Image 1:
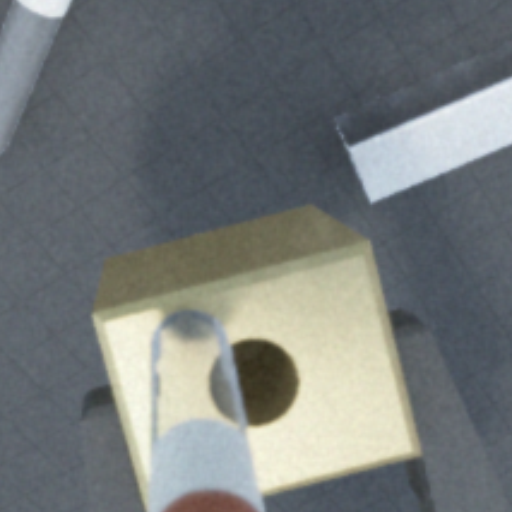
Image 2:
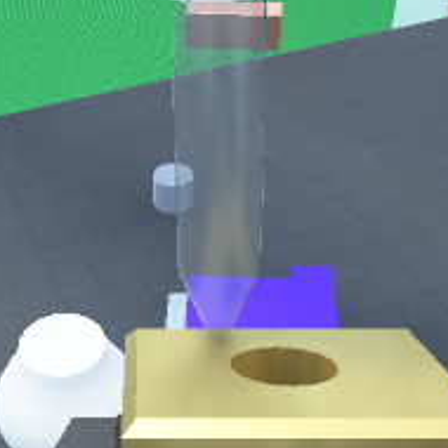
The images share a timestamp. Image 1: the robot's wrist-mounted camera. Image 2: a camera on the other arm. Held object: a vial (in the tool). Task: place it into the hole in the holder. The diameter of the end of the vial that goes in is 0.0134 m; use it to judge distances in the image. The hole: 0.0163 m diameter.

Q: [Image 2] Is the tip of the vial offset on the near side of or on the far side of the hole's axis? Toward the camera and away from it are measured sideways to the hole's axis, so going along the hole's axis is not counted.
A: Far side
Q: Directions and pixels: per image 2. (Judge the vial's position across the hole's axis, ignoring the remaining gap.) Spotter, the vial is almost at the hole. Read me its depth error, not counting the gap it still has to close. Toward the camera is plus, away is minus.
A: -12 mm
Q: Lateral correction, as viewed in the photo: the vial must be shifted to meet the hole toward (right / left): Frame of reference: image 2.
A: Right
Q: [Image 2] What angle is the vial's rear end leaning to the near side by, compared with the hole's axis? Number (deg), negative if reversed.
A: 9
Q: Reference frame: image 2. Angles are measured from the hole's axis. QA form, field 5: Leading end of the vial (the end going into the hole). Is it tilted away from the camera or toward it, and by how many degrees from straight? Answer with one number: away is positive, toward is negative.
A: 9°
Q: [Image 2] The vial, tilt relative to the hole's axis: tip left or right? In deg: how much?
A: Right, 1°
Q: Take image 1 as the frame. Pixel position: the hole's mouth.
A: (253,383)
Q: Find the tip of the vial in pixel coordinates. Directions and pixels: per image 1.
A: (186,322)
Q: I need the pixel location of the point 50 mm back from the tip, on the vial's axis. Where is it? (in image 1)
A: (200,454)
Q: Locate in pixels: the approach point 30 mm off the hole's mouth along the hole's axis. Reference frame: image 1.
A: (273,433)
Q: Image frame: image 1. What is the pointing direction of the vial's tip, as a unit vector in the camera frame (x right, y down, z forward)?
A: [-0.01, -0.26, 0.96]
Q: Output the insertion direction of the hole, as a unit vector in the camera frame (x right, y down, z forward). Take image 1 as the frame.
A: [-0.01, -0.12, 0.99]
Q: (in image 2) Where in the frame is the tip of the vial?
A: (218,333)
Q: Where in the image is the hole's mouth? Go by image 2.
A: (283,365)
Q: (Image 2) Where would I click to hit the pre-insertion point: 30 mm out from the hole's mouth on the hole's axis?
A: (295,167)
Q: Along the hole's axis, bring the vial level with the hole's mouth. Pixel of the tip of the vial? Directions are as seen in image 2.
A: (218,336)
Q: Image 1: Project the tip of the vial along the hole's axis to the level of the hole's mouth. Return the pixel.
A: (186,322)
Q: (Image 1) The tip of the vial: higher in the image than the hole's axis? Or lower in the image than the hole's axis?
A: Higher
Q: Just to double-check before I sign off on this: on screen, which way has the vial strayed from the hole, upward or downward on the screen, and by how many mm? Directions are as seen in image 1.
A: Upward, 11 mm
